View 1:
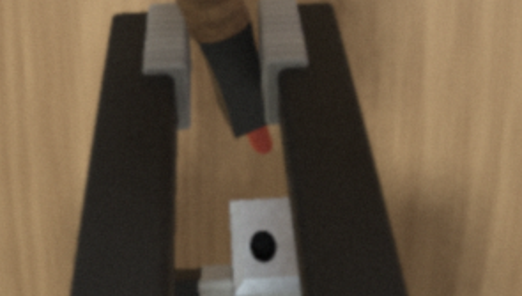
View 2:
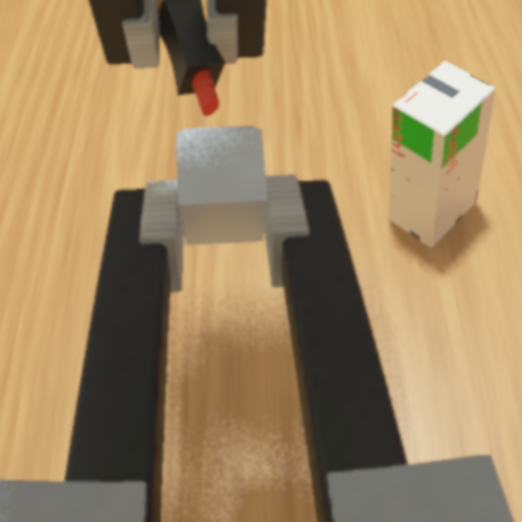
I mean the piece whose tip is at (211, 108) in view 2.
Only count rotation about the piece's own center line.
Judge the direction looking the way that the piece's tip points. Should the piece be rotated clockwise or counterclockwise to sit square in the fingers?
clockwise
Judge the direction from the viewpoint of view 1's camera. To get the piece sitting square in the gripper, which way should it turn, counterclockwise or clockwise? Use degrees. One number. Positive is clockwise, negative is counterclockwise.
15
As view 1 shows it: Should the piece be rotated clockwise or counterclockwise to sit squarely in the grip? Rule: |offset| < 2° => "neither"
clockwise
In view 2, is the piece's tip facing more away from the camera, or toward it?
toward
